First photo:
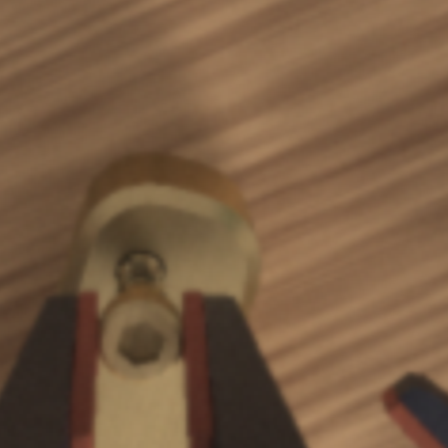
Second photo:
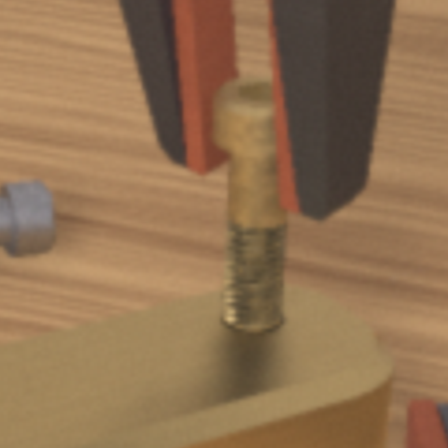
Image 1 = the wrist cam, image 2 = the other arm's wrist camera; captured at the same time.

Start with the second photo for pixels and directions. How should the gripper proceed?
It's lined up and straight, so slide it straight in.
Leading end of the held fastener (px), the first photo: [140, 276]
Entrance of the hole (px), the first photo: [140, 275]
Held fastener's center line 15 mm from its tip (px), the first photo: [140, 317]
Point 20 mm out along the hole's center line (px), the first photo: [140, 330]
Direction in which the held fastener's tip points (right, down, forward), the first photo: [0.00, -0.25, 0.97]
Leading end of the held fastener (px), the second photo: [251, 317]
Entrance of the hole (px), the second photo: [252, 318]
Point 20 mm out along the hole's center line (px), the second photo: [263, 128]
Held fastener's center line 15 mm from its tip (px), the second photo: [259, 176]
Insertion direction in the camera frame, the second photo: [-0.02, 0.89, 0.45]
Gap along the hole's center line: 0.2 mm
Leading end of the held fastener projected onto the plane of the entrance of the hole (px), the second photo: [251, 318]
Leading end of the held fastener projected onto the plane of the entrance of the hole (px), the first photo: [140, 276]
